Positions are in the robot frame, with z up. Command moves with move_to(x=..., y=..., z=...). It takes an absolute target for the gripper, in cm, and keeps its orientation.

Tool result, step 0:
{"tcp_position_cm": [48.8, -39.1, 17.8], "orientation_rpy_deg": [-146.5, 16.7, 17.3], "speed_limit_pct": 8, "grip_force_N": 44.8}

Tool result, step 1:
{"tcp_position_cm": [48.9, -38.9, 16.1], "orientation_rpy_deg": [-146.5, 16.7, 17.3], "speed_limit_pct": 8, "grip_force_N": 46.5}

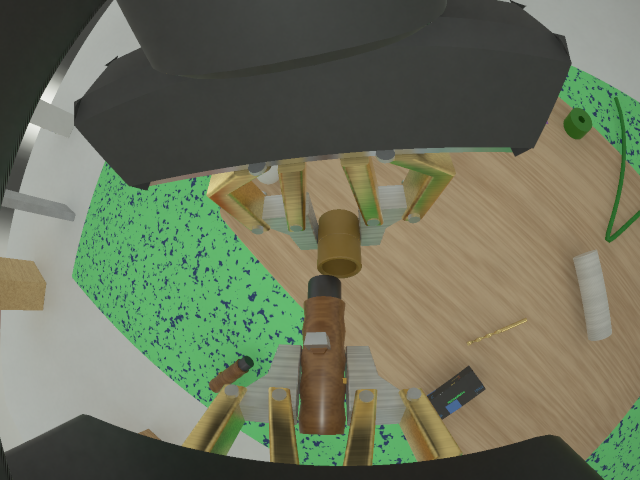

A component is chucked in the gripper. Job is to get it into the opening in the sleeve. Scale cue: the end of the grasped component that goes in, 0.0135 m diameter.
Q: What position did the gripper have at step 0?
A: [48.8, -39.1, 17.8]

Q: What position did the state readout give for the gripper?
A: [48.9, -38.9, 16.1]
